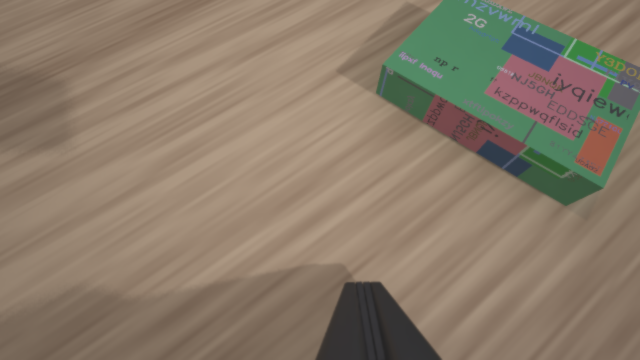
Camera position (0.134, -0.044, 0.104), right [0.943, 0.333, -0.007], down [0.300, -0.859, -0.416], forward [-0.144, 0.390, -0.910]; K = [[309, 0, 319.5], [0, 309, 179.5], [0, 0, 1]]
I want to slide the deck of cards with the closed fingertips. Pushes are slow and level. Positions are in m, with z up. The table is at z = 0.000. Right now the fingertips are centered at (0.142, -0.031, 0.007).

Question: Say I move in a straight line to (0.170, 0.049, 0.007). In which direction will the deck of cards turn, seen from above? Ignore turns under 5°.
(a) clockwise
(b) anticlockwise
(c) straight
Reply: c
